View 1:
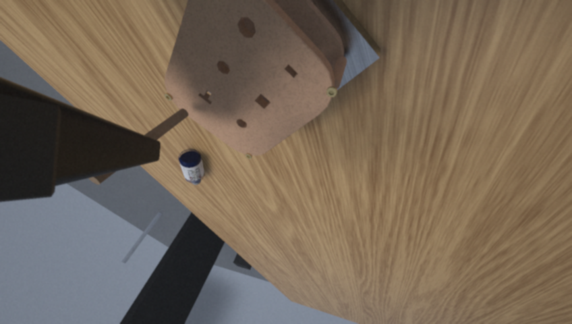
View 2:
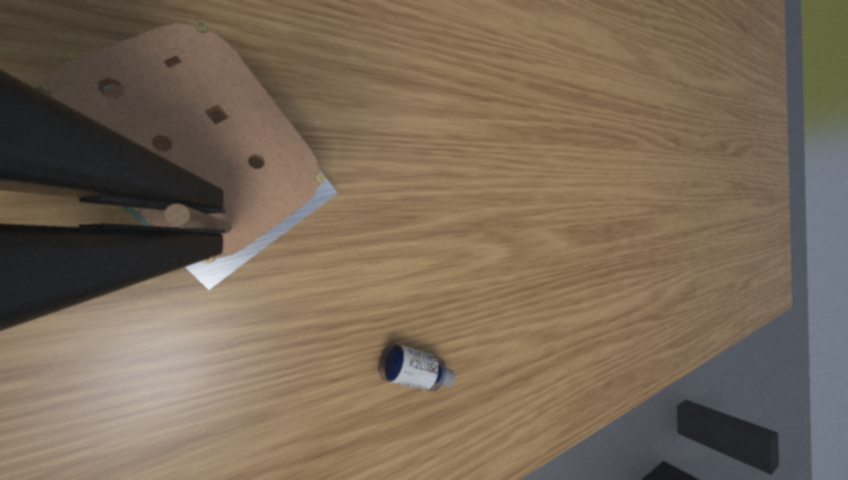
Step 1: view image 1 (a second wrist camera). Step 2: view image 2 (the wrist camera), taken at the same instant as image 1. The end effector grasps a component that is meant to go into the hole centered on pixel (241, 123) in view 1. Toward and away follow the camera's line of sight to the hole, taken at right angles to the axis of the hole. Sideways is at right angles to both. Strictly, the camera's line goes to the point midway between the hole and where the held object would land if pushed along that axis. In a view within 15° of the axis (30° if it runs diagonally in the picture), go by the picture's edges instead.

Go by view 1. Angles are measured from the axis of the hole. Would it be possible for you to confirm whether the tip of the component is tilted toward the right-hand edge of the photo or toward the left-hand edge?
It is tilted toward the right-hand edge.
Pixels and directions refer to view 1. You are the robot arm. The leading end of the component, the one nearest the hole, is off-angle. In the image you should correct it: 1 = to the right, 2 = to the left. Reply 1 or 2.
2
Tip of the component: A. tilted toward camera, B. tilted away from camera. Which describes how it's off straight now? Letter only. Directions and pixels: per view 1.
B
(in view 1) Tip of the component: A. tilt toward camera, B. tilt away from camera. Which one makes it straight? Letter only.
A
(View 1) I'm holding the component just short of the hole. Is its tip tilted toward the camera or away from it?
Away from the camera.
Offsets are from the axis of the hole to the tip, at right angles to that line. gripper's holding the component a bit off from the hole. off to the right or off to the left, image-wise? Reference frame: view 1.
to the left
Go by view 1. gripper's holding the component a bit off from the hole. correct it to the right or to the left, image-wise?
to the right
